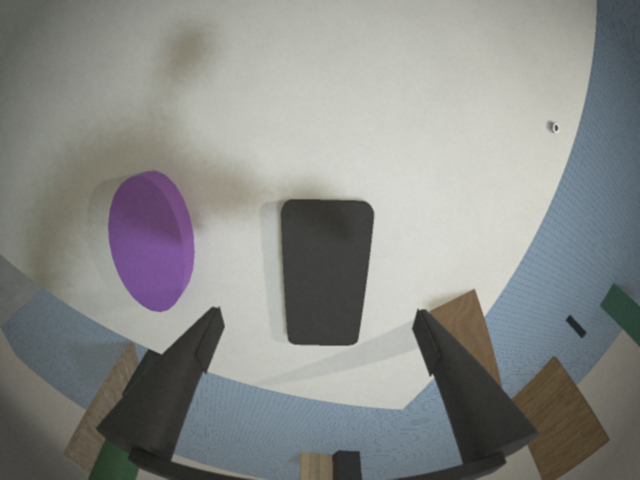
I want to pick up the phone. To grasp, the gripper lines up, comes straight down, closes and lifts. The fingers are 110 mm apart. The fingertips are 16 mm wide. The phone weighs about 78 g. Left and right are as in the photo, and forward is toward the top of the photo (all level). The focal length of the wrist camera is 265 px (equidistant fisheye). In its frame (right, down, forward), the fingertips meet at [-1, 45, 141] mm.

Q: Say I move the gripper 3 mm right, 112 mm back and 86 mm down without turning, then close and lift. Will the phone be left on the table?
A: Yes

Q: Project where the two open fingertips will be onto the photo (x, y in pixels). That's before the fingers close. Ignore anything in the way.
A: [270, 343] and [373, 344]

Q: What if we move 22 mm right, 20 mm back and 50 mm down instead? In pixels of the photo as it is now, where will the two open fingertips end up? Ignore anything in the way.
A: [275, 295] and [417, 294]

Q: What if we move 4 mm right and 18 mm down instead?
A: [236, 298] and [411, 299]
